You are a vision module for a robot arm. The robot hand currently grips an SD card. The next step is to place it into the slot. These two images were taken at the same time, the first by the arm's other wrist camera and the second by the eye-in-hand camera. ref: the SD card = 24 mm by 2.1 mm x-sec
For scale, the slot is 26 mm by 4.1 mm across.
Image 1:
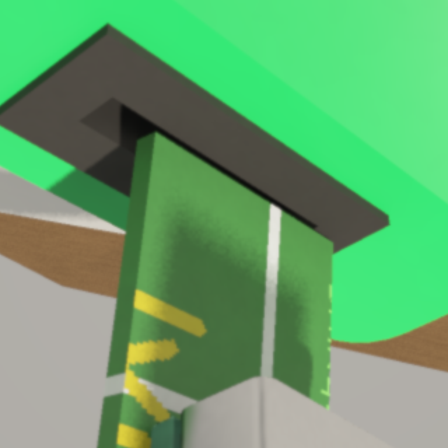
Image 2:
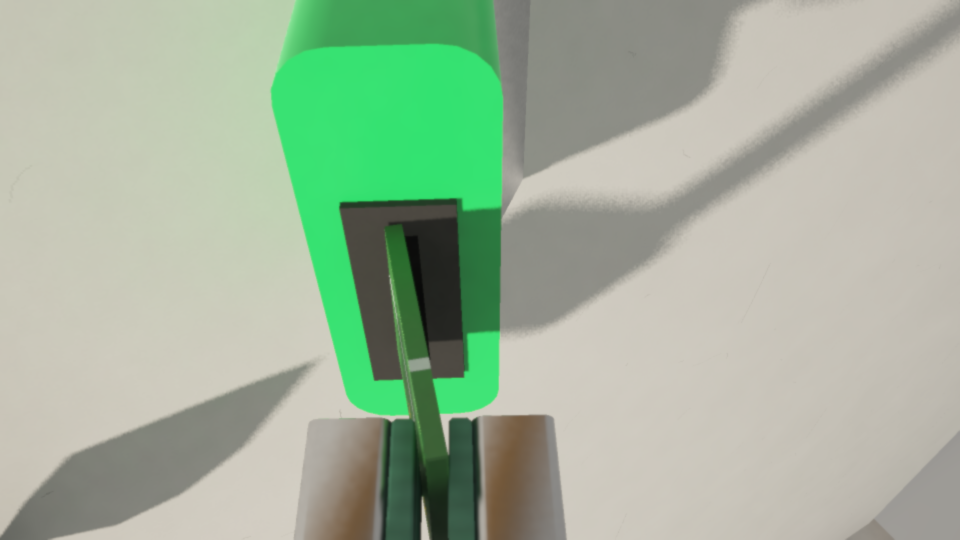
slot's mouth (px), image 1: [208, 177]
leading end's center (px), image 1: [243, 193]
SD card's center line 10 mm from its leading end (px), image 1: [235, 296]
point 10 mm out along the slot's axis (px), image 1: [211, 274]
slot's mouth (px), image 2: [409, 304]
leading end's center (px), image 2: [399, 291]
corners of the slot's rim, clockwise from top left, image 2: [384, 236], [417, 235], [430, 360], [403, 361]
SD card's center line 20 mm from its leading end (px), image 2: [422, 419]
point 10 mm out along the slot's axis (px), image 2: [407, 365]
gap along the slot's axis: 0.6 mm
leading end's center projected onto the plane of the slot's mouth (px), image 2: [399, 288]
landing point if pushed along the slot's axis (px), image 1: [242, 188]
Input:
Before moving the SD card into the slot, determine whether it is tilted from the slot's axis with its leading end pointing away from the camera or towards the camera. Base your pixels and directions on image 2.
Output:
away
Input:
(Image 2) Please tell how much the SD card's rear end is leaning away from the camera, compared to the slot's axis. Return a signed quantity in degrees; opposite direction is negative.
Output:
-2
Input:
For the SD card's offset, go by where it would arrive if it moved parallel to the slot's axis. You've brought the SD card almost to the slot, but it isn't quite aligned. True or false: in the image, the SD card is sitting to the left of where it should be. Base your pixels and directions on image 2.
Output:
True
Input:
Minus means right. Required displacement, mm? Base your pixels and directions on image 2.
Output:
-1.5 mm
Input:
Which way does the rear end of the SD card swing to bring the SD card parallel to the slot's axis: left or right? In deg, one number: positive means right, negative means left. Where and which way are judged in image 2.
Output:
-10
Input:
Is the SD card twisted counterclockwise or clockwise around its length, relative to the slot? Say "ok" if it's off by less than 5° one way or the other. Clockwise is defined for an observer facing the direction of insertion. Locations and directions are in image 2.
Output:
ok
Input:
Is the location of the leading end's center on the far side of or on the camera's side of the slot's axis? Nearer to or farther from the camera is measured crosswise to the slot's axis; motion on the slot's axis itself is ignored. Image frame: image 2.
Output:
camera's side
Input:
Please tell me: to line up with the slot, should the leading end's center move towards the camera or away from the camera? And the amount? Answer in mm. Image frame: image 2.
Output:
3.2 mm away
